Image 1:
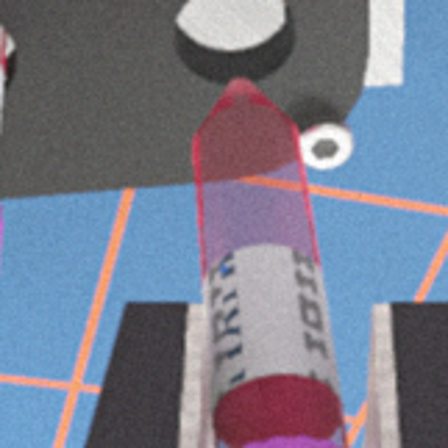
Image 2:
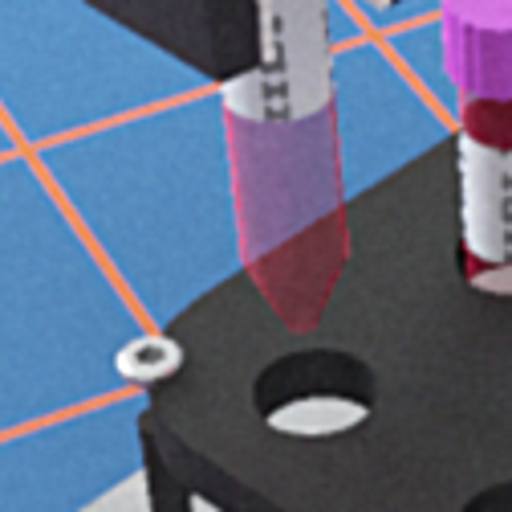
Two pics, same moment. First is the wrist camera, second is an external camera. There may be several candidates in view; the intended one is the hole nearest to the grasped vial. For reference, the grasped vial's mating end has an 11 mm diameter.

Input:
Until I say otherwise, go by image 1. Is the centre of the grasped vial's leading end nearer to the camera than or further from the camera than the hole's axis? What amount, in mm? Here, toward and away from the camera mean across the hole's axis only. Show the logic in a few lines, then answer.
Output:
Image 1: tip at (240, 88), hole at (235, 36)
Image 2: tip at (302, 326), hole at (314, 390)
Let g be the gap along the axis, d the offset away from image 1's camera, and s the offset to the right in image 1
s ≈ -0.1 mm
In image 1 it looks 5.6 mm out along the axis: 0.57 g + 0.82 d = 5.6
In image 2 it looks -0.7 mm across the axis (right is positive): -0.66 d - 0.75 s = -0.7
Solving: g = 8.1 mm, d = 1.2 mm
Final answer: further, 1.2 mm
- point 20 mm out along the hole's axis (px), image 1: (247, 149)
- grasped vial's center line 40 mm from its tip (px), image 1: (271, 365)
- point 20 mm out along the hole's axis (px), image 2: (301, 243)
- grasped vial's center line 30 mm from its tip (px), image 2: (278, 92)
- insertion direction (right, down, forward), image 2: [0.03, 0.70, 0.71]
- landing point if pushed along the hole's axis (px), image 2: (308, 385)
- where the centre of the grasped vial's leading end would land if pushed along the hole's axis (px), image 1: (235, 44)
